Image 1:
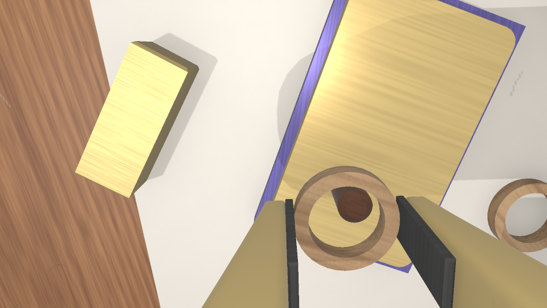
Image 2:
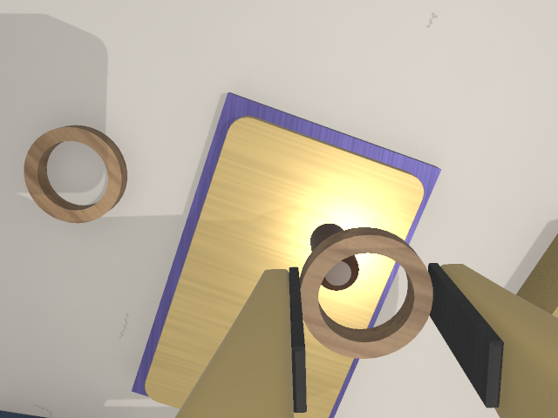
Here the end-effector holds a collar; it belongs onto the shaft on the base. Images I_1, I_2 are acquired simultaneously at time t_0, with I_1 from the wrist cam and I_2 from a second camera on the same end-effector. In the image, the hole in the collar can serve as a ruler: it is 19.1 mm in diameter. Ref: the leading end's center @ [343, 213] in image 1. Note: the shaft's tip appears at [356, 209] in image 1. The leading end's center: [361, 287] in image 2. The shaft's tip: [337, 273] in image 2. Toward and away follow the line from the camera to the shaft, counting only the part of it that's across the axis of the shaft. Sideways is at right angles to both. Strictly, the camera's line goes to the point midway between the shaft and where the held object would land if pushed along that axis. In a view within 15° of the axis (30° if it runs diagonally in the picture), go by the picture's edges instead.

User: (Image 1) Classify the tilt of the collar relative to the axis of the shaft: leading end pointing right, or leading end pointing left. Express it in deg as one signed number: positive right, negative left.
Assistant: 0.0

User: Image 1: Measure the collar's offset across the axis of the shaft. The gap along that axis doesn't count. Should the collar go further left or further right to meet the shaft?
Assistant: right

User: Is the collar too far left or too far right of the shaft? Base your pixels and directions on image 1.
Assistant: left

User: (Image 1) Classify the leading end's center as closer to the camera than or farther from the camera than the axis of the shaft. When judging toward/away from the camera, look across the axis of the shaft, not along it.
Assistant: closer

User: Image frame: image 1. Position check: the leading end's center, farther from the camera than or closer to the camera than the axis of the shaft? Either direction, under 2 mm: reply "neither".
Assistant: closer

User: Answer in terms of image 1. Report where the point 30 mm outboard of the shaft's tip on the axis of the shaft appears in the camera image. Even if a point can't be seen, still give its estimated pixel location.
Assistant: [381, 262]

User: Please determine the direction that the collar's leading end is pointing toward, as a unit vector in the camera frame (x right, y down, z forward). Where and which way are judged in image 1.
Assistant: [0.01, -0.24, 0.97]

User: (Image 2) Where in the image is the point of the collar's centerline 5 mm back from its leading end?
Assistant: [365, 297]

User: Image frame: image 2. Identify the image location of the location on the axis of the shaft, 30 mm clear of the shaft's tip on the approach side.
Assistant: [356, 338]

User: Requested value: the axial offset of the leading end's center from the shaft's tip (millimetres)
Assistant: 5.8

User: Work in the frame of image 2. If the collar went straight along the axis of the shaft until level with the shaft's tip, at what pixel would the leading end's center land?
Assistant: [358, 277]

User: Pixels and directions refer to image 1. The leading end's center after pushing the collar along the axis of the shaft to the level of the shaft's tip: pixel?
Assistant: [340, 205]
